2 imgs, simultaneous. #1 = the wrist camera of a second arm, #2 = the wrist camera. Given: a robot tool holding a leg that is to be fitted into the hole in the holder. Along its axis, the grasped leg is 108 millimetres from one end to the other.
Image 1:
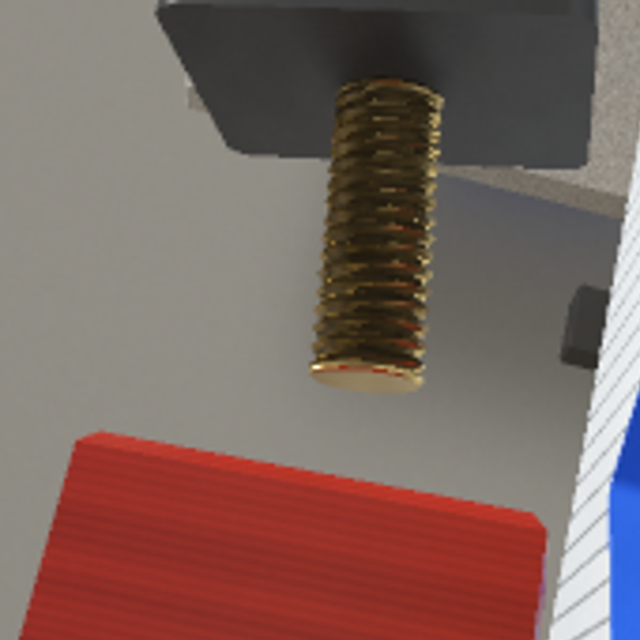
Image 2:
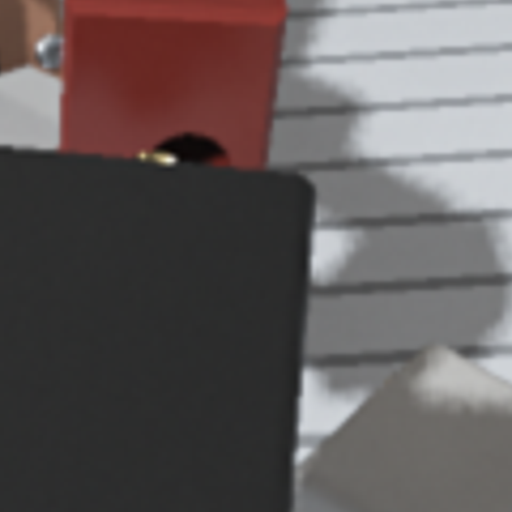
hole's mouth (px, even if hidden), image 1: [399, 528]
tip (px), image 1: [365, 382]
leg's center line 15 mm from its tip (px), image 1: [383, 170]
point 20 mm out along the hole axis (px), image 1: [449, 247]
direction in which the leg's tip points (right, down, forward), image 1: [-0.10, 0.90, -0.42]
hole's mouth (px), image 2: [188, 167]
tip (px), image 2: [152, 185]
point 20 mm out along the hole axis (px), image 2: [193, 289]
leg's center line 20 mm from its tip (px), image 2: [137, 296]
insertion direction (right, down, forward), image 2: [-0.01, -0.61, 0.79]
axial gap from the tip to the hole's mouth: 8.1 mm
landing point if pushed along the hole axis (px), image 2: [152, 138]
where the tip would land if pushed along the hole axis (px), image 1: [341, 504]
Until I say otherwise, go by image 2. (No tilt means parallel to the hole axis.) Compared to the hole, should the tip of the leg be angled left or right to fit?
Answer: Left.
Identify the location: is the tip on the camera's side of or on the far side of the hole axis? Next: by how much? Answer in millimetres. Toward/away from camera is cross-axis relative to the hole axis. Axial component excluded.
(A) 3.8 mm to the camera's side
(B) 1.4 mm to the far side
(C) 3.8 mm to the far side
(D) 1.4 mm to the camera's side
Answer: A
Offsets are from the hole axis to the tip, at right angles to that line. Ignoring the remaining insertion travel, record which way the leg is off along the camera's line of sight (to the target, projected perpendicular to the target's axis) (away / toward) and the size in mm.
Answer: Toward, 3.8 mm
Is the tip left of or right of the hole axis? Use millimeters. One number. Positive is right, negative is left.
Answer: -3.8
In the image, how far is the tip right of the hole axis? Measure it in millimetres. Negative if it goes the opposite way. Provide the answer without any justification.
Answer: -3.8
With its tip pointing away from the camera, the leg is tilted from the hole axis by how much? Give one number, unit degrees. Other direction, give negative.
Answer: 6
